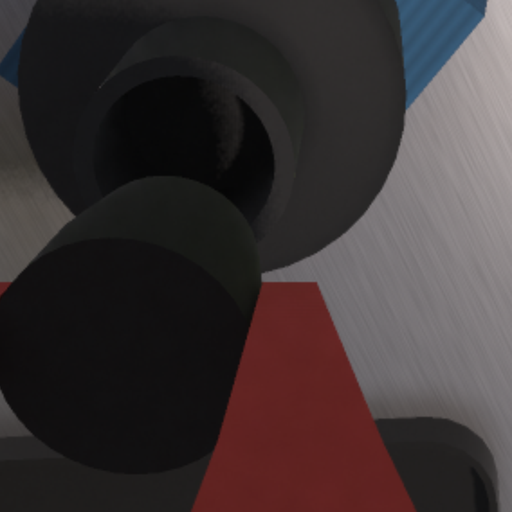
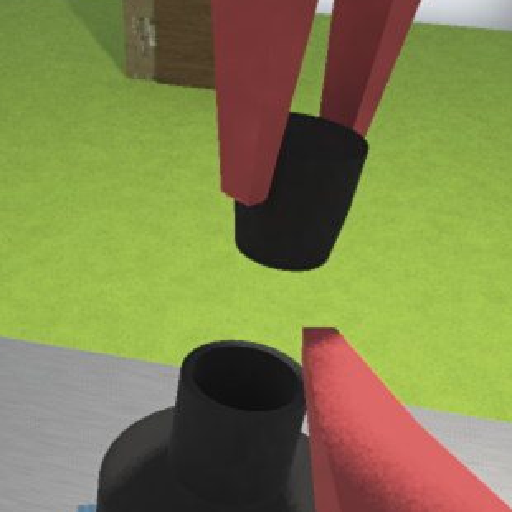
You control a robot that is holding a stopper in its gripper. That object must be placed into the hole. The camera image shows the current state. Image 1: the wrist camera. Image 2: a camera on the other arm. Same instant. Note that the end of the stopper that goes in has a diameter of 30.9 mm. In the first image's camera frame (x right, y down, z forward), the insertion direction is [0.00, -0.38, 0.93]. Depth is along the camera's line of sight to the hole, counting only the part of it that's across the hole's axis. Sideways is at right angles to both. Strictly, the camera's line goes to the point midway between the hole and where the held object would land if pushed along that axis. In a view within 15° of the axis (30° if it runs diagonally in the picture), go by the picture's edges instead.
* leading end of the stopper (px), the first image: (171, 259)
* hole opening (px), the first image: (184, 164)
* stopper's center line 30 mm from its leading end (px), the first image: (126, 354)
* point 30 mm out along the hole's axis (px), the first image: (156, 225)
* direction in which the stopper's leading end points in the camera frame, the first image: [0.04, -0.39, 0.92]
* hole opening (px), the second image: (246, 376)
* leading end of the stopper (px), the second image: (282, 246)
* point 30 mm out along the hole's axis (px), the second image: (263, 288)
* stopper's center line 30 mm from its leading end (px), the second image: (303, 141)
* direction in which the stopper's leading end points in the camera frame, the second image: [-0.16, 0.83, 0.54]
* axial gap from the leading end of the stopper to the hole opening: 42 mm
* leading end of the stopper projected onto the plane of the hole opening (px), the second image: (256, 372)
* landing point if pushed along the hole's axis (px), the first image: (206, 167)
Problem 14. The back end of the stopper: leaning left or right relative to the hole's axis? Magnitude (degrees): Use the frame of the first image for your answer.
left, 2°
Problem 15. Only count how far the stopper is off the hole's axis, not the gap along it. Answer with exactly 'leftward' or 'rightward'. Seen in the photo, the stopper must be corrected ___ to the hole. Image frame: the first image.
leftward
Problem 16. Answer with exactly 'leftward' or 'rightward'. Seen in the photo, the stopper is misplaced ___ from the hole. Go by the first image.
rightward
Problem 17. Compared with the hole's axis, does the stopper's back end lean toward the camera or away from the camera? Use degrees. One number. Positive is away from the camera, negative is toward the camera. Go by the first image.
+2
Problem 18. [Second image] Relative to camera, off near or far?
Far
